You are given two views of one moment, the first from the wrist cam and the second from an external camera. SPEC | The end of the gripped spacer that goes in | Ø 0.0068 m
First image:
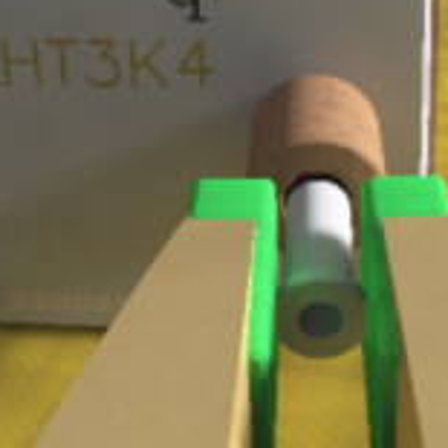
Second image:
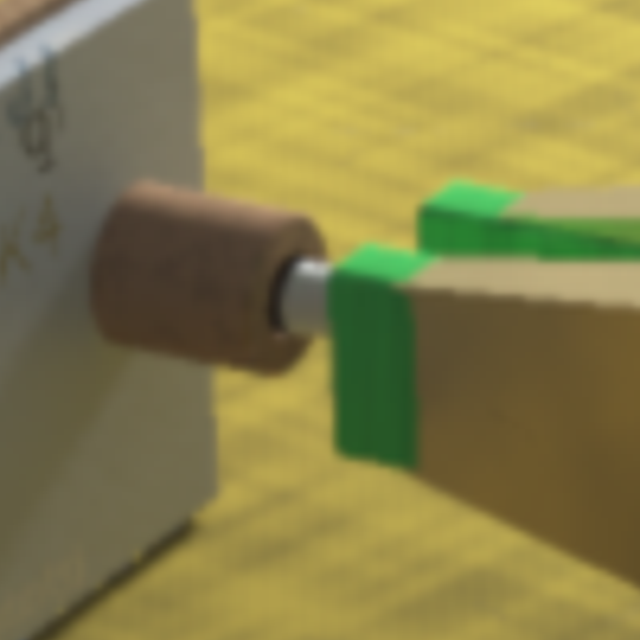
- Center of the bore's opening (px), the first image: [316, 202]
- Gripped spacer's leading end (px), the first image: [317, 208]
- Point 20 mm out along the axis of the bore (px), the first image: [318, 306]
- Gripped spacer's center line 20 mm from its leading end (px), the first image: [320, 314]
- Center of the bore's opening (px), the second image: [289, 295]
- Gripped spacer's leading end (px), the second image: [300, 298]
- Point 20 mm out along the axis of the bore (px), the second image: [471, 332]
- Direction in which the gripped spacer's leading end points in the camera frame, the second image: [-0.86, -0.08, 0.50]
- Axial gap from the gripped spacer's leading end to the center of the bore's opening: 1.2 mm
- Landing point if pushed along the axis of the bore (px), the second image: [289, 295]
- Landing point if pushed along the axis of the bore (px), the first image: [317, 203]

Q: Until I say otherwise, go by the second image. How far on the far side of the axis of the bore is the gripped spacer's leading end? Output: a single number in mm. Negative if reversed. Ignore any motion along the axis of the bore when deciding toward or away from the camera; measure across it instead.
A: 0.1
